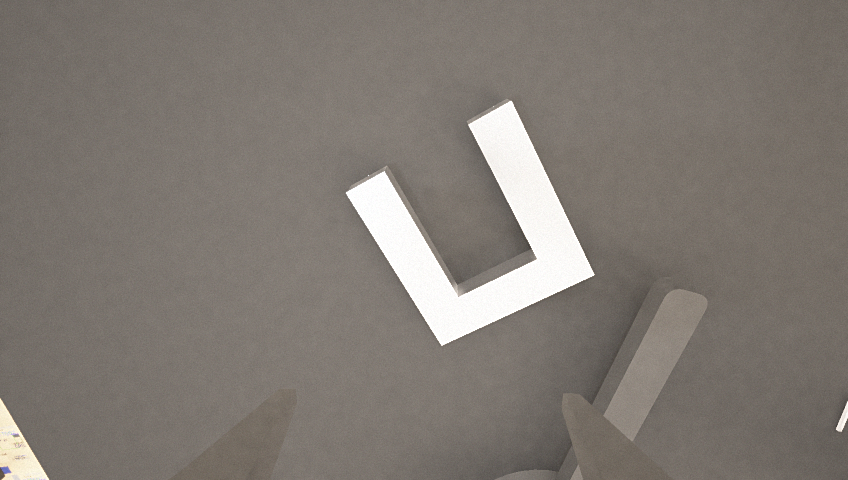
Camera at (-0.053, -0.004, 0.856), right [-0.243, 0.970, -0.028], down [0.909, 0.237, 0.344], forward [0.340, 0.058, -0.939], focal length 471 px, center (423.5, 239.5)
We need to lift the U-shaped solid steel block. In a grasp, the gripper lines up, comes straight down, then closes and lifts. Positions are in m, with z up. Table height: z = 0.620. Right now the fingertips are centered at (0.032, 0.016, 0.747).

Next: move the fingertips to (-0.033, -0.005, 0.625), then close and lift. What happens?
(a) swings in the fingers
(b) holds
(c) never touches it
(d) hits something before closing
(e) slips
d
